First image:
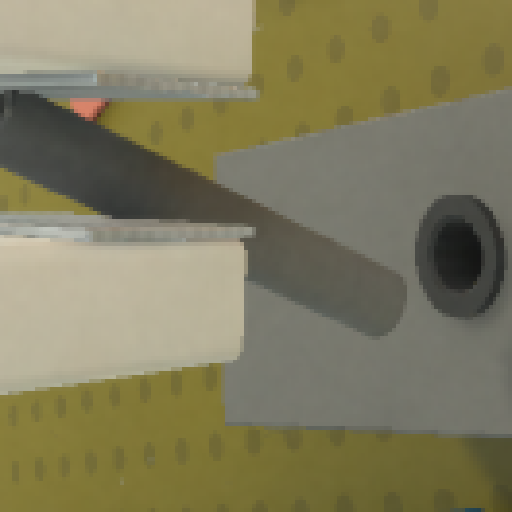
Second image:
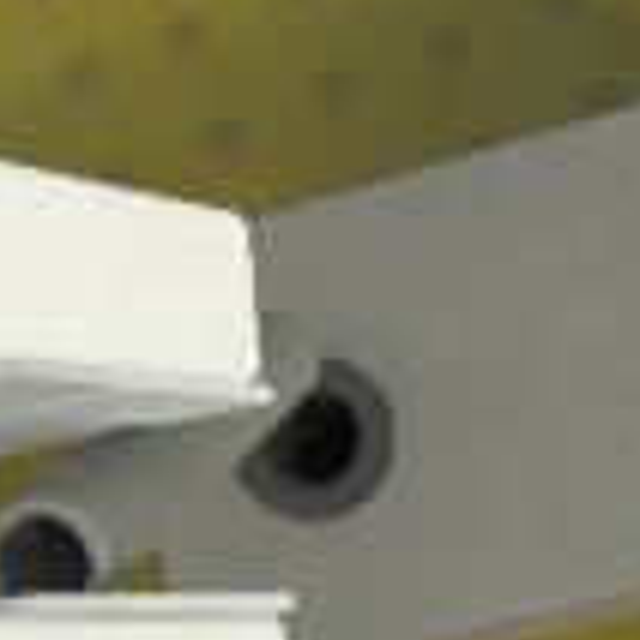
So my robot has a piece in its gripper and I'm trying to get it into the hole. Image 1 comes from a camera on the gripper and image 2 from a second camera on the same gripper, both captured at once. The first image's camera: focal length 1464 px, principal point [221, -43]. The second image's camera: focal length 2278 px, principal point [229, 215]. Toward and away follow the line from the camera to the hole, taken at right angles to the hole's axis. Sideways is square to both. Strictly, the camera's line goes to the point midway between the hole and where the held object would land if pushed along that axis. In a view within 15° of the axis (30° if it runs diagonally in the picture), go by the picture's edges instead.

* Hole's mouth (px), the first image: [454, 255]
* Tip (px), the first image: [382, 303]
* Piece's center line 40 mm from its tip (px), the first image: [57, 148]
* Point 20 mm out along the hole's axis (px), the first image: [298, 256]
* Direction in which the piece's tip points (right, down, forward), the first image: [0.76, 0.45, 0.47]
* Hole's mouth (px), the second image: [309, 436]
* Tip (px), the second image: [272, 357]
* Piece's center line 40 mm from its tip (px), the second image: [88, 522]
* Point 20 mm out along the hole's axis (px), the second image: [230, 405]
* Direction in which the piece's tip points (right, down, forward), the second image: [0.26, -0.16, 0.95]
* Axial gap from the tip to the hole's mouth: 9.3 mm
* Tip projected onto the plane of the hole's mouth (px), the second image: [306, 374]
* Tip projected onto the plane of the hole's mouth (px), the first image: [452, 301]
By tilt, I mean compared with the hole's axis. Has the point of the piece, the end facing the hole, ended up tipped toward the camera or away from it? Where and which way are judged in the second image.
Away from it
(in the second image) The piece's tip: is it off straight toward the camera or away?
Away, by 9°.
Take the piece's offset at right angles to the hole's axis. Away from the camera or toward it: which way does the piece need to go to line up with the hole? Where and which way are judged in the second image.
toward
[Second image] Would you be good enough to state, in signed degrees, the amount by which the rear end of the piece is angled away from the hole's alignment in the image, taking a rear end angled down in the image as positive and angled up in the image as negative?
+18°
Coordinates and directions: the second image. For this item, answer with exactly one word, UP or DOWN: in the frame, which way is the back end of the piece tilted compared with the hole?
DOWN
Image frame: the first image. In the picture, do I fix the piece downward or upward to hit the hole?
Fix it upward in the picture.
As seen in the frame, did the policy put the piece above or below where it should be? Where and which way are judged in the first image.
Below
